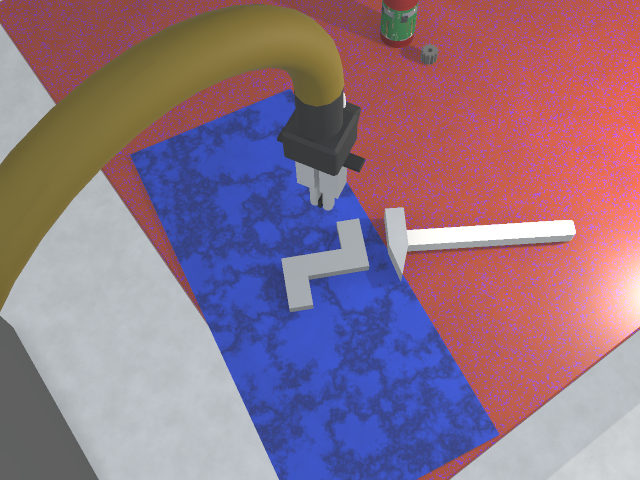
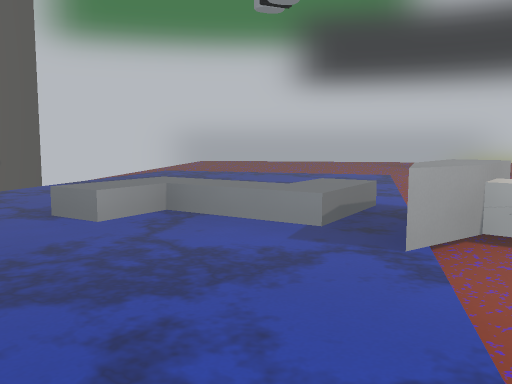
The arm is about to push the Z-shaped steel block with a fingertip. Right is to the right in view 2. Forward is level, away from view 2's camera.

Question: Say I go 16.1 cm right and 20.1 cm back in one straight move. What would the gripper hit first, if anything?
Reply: Nothing
